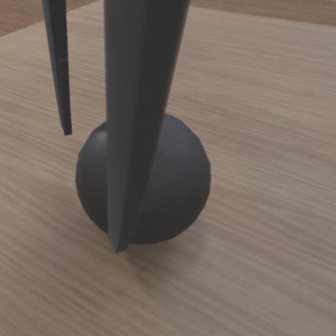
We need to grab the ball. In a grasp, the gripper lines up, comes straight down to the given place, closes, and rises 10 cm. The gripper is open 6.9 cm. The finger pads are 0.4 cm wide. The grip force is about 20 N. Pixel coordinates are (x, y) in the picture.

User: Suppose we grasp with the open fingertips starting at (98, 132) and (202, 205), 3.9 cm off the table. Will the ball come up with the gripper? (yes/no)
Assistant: yes
